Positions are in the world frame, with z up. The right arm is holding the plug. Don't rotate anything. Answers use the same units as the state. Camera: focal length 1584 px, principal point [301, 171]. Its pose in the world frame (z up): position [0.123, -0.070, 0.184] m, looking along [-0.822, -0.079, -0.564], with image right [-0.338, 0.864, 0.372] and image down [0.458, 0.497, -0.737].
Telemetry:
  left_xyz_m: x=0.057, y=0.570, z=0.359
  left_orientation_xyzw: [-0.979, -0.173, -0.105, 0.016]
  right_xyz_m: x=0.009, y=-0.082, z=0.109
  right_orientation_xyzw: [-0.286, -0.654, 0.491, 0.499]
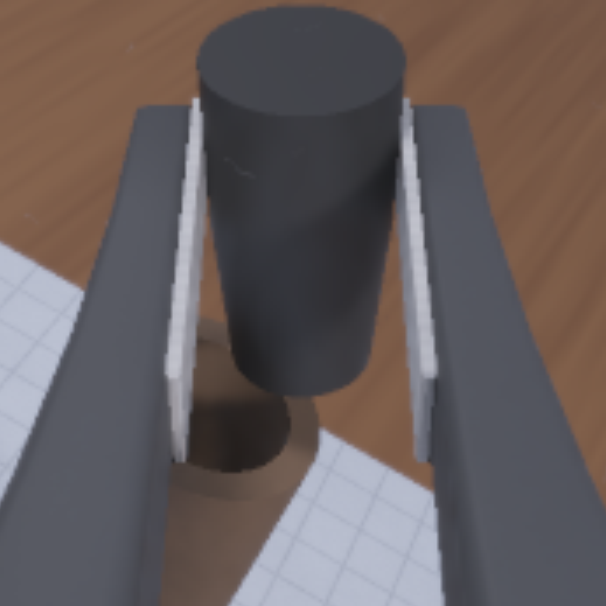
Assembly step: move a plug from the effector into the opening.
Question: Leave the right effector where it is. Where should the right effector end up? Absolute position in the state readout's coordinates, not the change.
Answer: x=0.009, y=-0.082, z=0.109

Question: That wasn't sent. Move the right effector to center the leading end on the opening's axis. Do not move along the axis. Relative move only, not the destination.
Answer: x=0.005, y=-0.005, z=0.000
